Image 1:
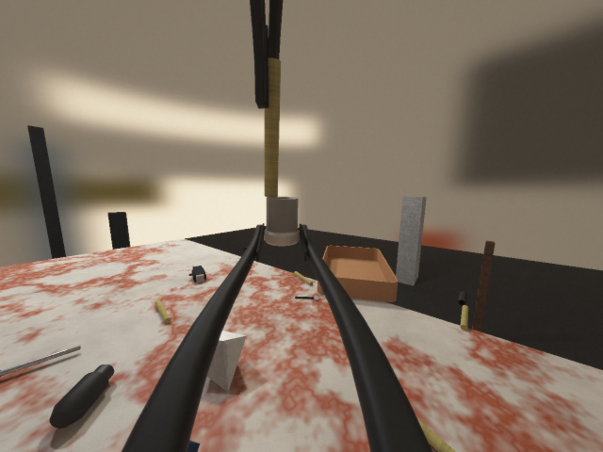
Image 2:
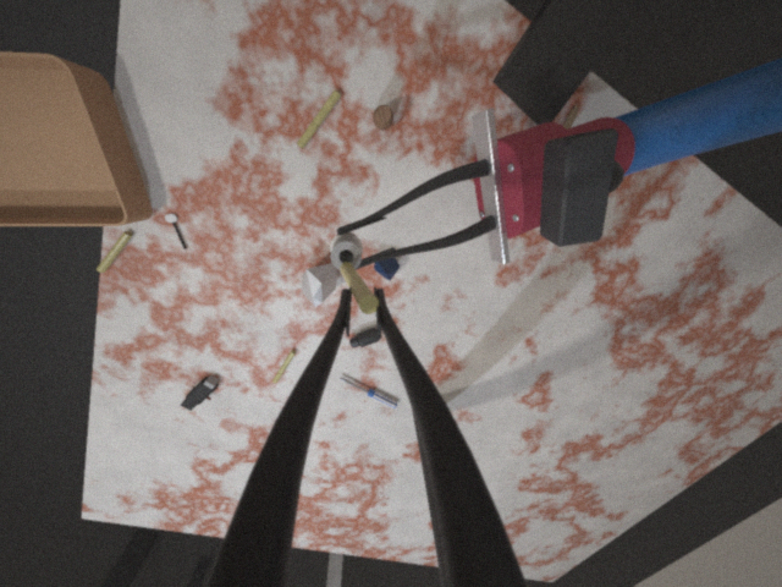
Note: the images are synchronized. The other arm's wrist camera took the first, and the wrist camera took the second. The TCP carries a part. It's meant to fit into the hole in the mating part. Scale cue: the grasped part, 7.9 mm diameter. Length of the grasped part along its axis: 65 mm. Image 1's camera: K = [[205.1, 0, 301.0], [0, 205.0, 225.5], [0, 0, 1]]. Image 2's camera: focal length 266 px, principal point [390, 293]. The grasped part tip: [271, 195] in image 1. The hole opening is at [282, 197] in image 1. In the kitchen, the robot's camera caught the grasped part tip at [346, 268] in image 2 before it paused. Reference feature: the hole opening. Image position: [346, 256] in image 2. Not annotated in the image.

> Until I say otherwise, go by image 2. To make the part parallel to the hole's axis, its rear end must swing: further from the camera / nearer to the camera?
further
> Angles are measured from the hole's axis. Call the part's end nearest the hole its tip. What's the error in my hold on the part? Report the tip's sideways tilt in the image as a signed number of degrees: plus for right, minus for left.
-8°
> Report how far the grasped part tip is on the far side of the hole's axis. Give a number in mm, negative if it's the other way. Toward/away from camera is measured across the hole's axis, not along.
7
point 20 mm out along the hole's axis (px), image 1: [282, 162]
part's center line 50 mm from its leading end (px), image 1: [272, 98]
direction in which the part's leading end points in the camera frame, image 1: [-0.07, 0.92, 0.38]
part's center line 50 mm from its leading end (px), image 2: [361, 293]
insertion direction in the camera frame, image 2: [-0.14, -0.39, 0.91]
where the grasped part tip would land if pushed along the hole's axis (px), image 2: [346, 268]
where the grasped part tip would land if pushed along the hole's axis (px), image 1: [271, 197]
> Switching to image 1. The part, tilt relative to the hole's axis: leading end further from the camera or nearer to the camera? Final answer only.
further
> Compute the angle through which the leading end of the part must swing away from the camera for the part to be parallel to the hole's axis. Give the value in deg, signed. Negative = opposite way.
-10
